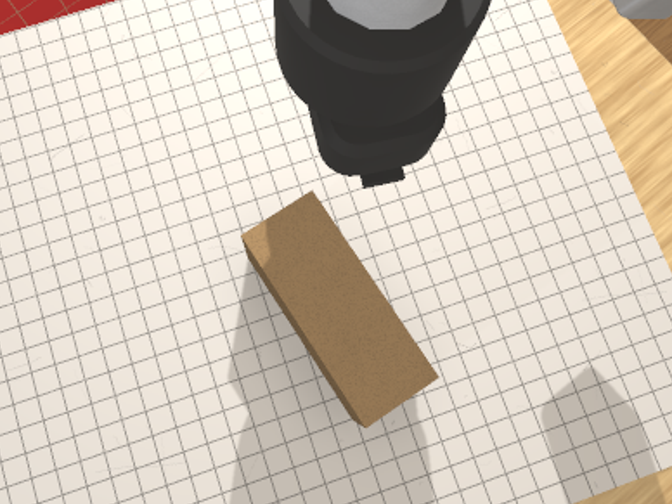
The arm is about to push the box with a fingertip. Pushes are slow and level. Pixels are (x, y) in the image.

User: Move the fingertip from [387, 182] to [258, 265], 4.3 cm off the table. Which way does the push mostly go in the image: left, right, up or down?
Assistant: left

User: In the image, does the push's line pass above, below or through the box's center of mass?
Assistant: Above it

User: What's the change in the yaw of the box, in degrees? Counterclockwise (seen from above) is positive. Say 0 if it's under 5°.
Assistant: 42
